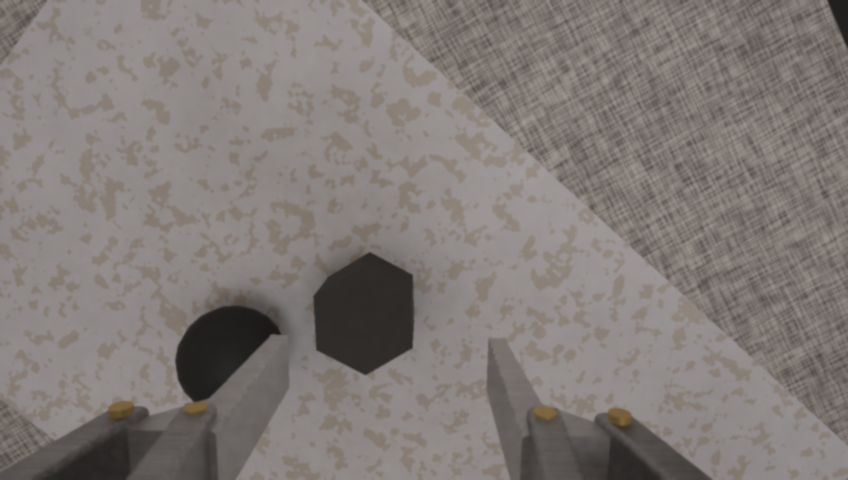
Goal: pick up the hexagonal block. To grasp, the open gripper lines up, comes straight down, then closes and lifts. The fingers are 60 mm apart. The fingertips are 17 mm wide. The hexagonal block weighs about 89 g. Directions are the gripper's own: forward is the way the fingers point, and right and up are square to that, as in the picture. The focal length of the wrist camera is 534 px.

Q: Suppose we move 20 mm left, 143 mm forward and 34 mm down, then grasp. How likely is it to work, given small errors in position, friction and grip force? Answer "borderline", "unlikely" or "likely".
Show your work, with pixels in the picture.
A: Open fingertips: (317, 322) and (421, 323)
Their height above the table: 16 mm
Way in: clear.
The fingers overlap it by 28 mm from their tips.
Width at the pads: 50 mm
Once gripped, the pads press on it head-on.
Weight: about 89 g
Center of mass: (367, 310), 10 mm horizontally from the middle of where it's gripped
The pads can hold that.
Answer: likely

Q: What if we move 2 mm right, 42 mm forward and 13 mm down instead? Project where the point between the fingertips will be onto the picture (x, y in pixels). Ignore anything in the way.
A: (399, 351)

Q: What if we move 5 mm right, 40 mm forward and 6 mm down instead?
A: (407, 337)

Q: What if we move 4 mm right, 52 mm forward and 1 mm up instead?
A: (406, 311)

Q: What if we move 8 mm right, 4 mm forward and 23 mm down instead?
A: (414, 427)
